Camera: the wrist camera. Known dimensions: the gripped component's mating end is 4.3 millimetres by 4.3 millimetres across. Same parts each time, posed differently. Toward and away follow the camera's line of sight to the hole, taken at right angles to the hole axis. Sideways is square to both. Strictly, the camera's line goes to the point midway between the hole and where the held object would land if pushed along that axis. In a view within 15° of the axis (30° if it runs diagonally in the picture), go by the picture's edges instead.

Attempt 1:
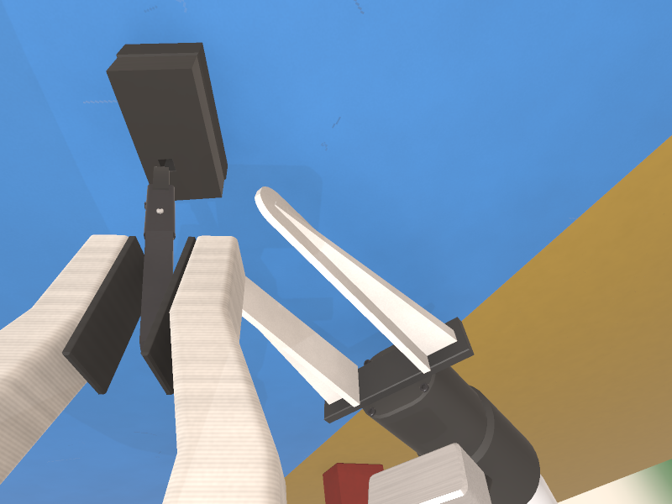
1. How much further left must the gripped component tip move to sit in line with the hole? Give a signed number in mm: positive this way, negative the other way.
-0.9
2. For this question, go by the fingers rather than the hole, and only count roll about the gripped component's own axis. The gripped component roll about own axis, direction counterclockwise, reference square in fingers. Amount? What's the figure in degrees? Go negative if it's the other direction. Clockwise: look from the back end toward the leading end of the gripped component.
-13
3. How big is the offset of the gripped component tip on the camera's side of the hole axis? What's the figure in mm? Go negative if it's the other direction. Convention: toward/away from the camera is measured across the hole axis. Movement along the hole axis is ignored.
2.8
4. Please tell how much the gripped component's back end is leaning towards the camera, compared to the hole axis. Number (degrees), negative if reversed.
5
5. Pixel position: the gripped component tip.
(161, 171)

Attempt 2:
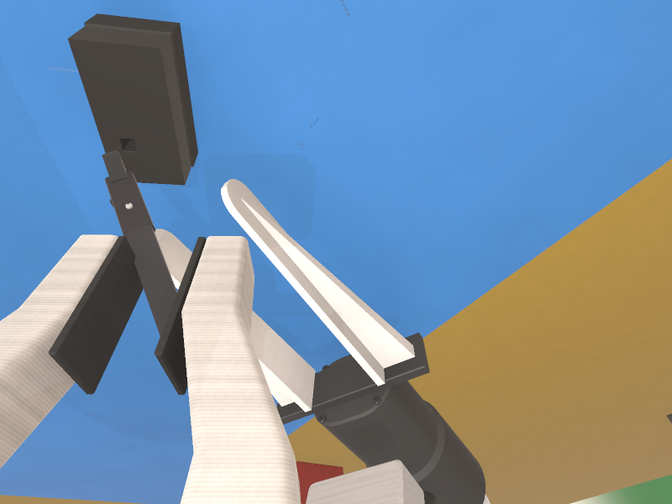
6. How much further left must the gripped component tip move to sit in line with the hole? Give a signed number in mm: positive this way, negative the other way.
-2.1
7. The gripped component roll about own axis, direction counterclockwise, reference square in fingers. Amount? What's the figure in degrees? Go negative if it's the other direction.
-3
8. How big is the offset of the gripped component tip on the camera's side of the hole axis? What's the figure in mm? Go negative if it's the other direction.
2.3
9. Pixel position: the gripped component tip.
(112, 156)

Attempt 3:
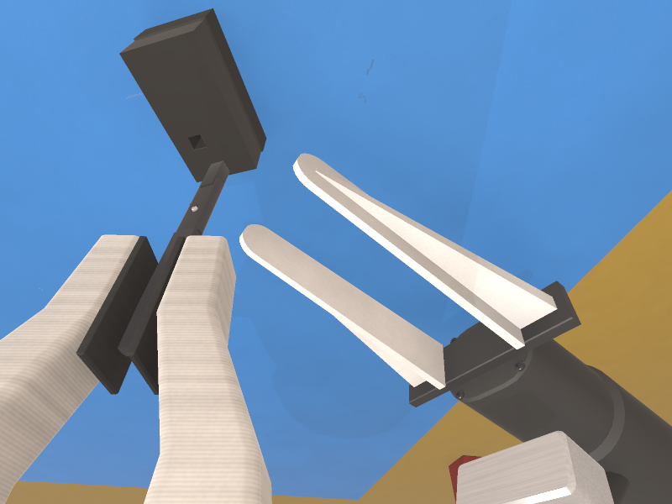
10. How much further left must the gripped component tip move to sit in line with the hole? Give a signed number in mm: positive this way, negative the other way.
9.8
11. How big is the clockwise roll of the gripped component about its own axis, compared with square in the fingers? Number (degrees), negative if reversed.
-20
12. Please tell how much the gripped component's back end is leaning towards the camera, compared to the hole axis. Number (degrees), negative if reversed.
-2
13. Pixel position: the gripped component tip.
(221, 166)

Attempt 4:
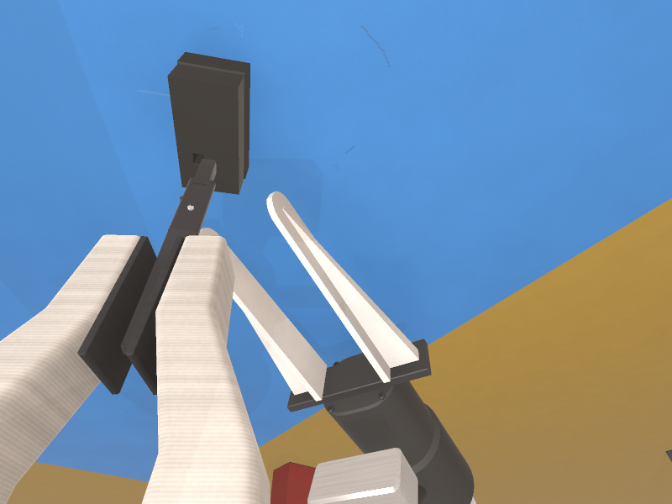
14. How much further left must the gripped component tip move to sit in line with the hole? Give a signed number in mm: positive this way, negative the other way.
4.0
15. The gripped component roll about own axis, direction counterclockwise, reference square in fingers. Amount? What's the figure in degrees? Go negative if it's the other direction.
-10
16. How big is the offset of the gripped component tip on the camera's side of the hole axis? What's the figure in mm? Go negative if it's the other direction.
18.9
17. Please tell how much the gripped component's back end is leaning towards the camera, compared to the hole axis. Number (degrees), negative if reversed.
-1
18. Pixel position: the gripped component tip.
(209, 164)

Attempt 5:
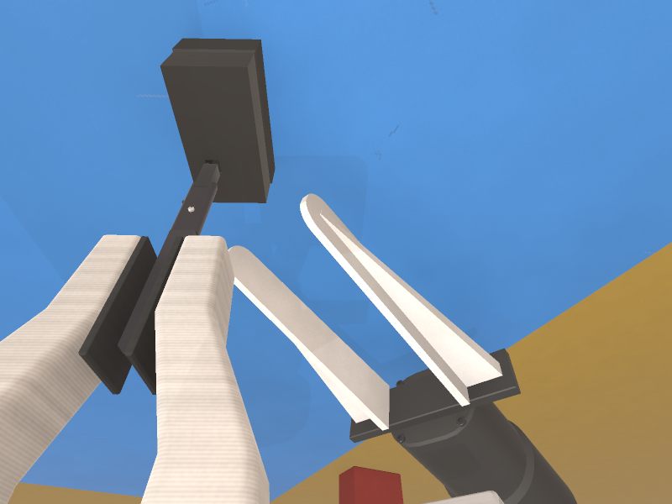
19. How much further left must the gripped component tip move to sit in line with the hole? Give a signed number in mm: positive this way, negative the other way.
0.0
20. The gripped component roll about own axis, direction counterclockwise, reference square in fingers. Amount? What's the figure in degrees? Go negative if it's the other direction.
0
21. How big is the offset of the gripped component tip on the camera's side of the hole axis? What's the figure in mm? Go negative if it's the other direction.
0.0
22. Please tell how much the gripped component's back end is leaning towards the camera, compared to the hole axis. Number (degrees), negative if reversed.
0
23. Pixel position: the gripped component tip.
(212, 168)

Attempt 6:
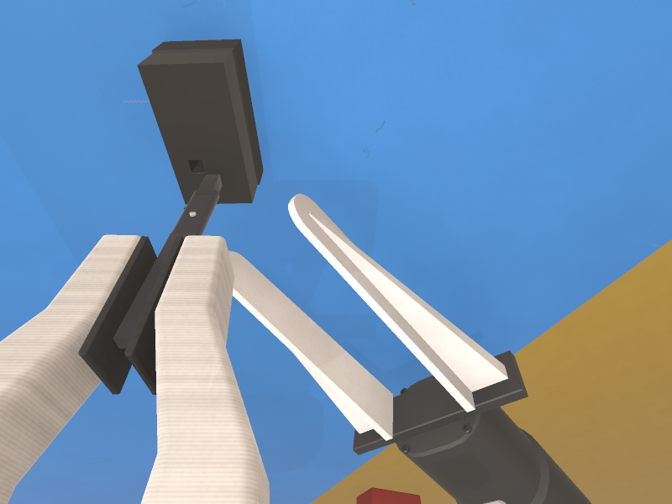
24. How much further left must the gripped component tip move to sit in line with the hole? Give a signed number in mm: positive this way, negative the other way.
6.6
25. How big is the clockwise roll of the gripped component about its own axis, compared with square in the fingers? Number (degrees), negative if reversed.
-1
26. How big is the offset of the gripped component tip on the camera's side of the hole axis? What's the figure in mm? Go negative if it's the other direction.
-0.6
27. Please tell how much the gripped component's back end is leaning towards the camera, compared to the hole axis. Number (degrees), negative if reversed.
2
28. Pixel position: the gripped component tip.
(215, 178)

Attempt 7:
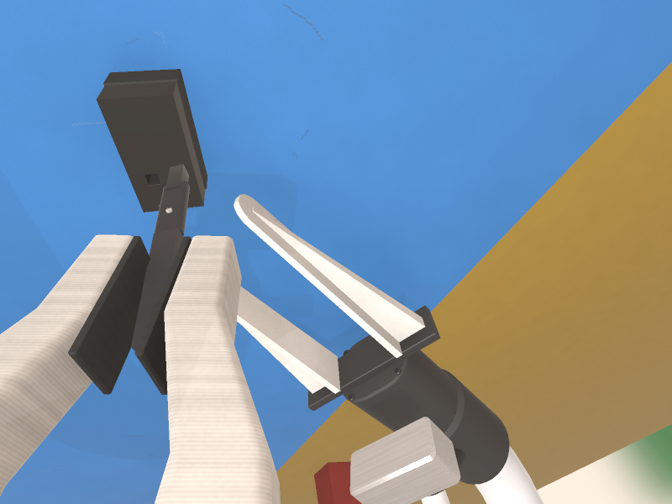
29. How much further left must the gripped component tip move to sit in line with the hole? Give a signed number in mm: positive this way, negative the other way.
7.7
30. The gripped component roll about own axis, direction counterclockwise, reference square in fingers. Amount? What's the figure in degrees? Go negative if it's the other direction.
10
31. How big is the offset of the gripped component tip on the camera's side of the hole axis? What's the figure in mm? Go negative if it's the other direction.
19.6
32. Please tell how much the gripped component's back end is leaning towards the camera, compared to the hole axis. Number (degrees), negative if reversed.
0
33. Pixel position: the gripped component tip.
(179, 169)

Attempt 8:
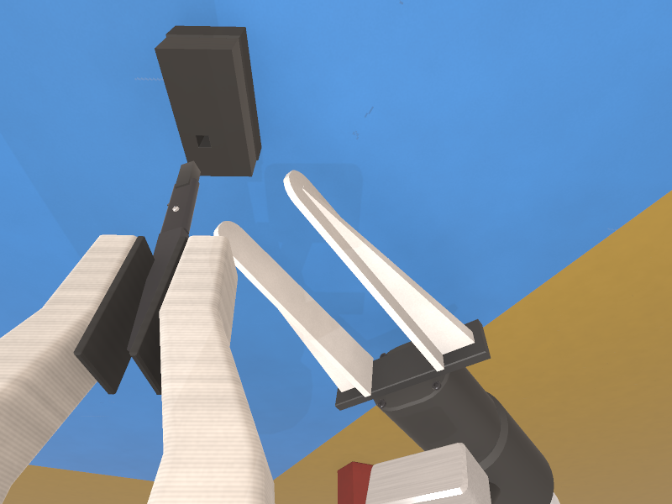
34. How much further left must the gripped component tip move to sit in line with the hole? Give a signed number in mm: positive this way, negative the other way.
0.1
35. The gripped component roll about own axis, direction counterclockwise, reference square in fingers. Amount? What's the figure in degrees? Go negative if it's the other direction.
16
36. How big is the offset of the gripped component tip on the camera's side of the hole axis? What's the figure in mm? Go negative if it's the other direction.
2.3
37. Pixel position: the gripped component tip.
(191, 166)
